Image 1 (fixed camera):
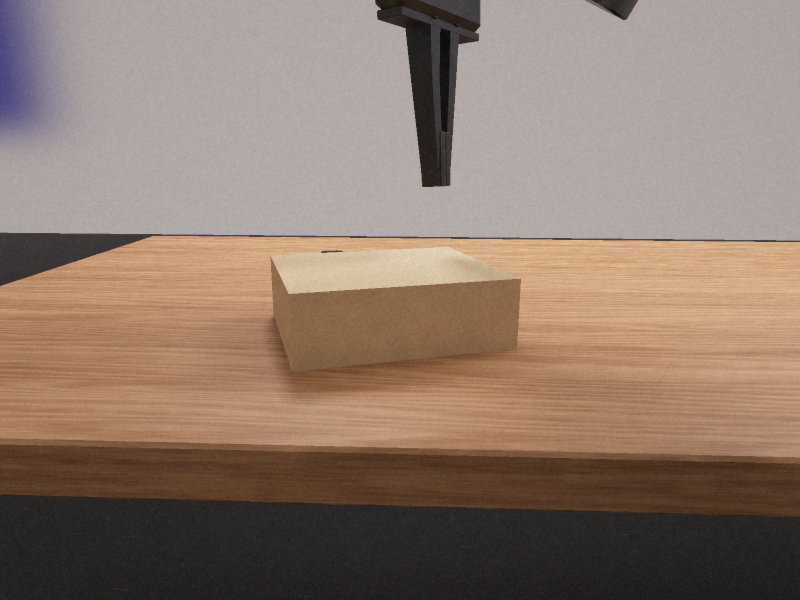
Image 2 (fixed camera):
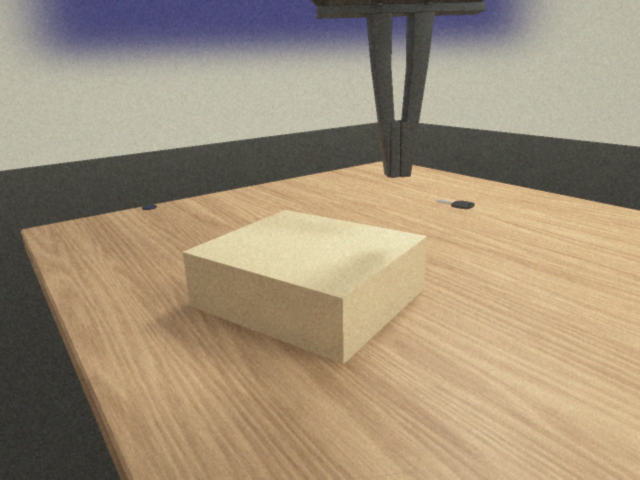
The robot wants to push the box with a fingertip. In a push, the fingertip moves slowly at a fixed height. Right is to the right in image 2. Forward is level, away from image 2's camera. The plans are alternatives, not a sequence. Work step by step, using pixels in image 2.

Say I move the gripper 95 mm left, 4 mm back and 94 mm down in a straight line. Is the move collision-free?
Path of the gripper's tip: [397, 175] to [281, 290]
Height above the table: 100 mm to 6 mm
After 74 mm, a finger hits the box at [337, 237].
Answer: No

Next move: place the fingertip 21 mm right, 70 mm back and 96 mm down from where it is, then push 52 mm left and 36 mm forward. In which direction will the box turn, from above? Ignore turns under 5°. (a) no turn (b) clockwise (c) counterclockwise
Center of mass: [308, 271]
Path: [438, 330] to [360, 307]
The line of the push goes through the center of mass.
That leaves almost no lever to turn it.
Answer: a

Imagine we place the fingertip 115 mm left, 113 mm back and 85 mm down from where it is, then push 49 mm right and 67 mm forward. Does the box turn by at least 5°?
Center of mass: [308, 271]
Path: [235, 358] to [315, 304]
Looking along the push, its line passes 28 mm right of the center of mass.
Pushing on the right turns it counterclockwise.
Answer: Yes.

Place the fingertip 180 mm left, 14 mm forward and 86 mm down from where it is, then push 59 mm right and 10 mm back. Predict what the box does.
Center of mass: [308, 271]
Path: [184, 275] to [250, 278]
Looking along the push, its line passes 1 mm left of the center of mass.
That leaves almost no lever to turn it.
Answer: It slides along with almost no turn.

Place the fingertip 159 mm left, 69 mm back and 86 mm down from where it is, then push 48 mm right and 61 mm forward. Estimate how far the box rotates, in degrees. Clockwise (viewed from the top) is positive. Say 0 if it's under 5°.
Center of mass: [308, 271]
Path: [183, 323] to [260, 284]
Looking along the push, its line passes 30 mm left of the center of mass.
Pushing on the left turns it clockwise.
Answer: 16
